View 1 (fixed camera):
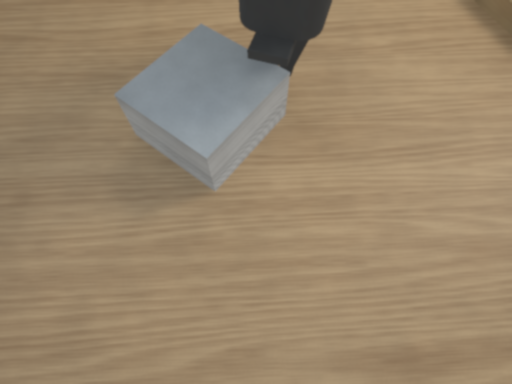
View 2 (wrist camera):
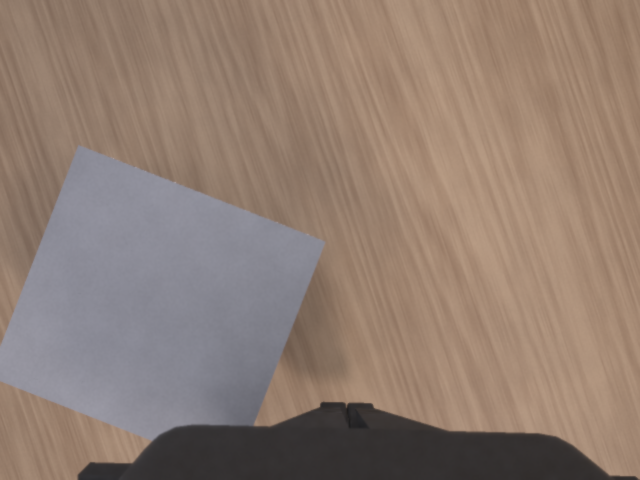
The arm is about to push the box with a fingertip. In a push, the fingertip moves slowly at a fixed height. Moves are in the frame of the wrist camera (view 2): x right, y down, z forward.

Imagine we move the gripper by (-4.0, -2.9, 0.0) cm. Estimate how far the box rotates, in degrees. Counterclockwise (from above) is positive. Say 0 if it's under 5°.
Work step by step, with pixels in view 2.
The push goes from (346, 412) to (230, 330).
In view 2, it goes mostly left.
The center of mass is at (179, 299). Projected to the push's height, it's at (186, 296).
The push's line passes through the center of mass.
Pushing left, through the center of mass, slides it with almost no turn.
Answer: 0

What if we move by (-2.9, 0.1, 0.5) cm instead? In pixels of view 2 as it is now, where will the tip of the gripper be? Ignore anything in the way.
(265, 410)
